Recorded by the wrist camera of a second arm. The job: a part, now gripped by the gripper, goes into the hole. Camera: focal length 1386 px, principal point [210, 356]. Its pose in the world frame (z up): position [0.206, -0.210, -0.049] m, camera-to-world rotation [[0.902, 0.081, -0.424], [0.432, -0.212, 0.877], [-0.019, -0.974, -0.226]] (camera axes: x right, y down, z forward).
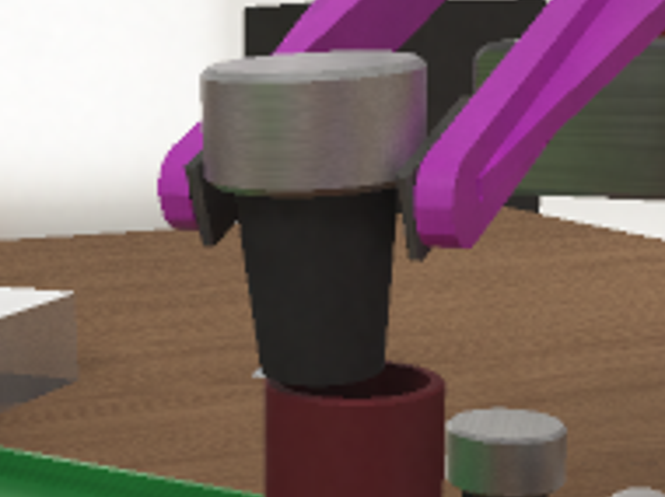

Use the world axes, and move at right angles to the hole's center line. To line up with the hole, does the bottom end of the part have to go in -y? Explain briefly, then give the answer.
Move right ≈ 4.1 mm, along [0.94, 0.35, 0.00]
Move away from the camera ≈ 2.7 mm, along [-0.35, 0.94, 0.00]
y: 4.1 × 0.35 + 2.7 × 0.94 = 4.0 mm
Answer: no
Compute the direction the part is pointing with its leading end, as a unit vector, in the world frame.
[0.01, 0.08, -1.00]
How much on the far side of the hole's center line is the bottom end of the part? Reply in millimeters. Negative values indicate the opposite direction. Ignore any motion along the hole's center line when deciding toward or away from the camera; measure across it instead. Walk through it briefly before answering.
Leading end at [322, 366], hole at [354, 378]
Gap along the axis ≈ 2.3 mm
Pushed straight in, it lands at [322, 383]
Its miss has a component of 5.0 px towards the camera
Scale that way ≈ 1.87 px/mm
Offset = 5.0 / 1.87 = 2.7 mm
Answer: -2.7
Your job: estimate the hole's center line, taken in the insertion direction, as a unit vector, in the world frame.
[0.00, 0.00, -1.00]
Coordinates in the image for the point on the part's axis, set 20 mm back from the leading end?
[317, 214]
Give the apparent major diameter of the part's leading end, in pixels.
124 px
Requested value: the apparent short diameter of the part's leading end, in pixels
37 px
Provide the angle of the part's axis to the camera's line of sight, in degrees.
73°
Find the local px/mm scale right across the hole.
7.6
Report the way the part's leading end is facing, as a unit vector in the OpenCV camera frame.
[0.06, 0.96, 0.29]
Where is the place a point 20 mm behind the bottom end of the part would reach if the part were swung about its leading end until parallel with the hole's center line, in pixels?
[322, 212]
